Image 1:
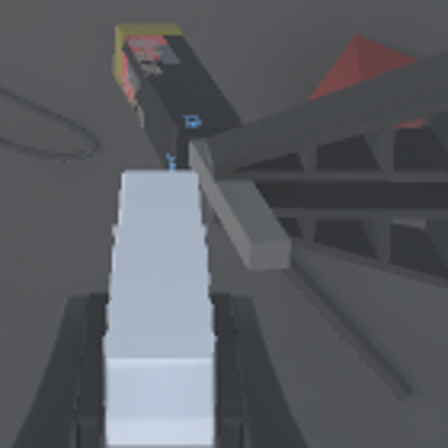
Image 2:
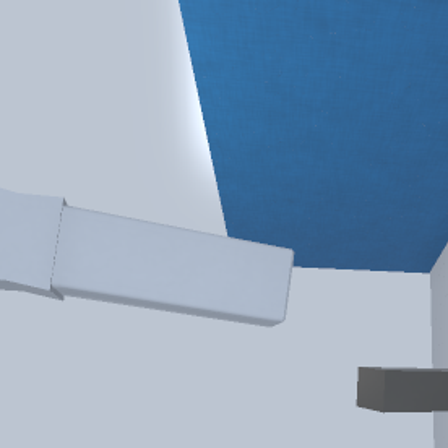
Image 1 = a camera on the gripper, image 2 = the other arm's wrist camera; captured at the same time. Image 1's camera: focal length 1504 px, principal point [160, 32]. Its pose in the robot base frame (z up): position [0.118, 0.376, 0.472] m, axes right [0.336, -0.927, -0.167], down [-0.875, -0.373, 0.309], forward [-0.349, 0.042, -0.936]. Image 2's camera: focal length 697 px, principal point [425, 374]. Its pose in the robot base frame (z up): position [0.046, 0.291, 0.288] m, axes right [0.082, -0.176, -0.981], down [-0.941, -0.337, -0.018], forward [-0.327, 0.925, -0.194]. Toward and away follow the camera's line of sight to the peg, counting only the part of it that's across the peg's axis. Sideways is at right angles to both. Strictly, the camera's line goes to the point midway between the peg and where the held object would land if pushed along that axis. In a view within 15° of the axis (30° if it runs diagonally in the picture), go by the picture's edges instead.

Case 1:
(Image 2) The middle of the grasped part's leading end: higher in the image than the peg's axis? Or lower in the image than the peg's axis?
higher
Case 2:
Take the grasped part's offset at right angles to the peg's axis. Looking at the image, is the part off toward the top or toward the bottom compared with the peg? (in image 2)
It's off toward the top of the image.
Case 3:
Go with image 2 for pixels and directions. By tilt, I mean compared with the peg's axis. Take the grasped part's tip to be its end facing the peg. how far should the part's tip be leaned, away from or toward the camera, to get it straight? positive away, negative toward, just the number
+12°
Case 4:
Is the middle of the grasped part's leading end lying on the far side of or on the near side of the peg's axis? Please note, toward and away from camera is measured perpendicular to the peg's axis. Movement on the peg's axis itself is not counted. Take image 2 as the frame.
far side
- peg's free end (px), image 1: [269, 255]
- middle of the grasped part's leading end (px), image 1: [159, 201]
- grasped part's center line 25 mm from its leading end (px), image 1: [159, 266]
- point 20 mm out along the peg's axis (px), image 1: [311, 324]
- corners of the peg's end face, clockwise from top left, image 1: [250, 242], [291, 241], [288, 268], [248, 270]
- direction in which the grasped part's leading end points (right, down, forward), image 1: [0.00, -0.20, 0.98]
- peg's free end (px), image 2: [370, 388]
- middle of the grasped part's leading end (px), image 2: [283, 290]
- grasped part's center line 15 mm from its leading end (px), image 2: [152, 267]
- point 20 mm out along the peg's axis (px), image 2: [170, 388]
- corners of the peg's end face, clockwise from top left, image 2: [358, 366], [385, 370], [383, 412], [356, 406]
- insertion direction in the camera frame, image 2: [0.84, 0.01, 0.54]
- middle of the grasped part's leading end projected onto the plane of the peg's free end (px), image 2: [308, 292]
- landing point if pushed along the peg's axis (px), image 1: [155, 191]
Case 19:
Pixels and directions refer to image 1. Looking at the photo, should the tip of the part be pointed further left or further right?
It should be pointed further left.
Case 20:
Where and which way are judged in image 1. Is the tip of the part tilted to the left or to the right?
The tip is tilted to the right.
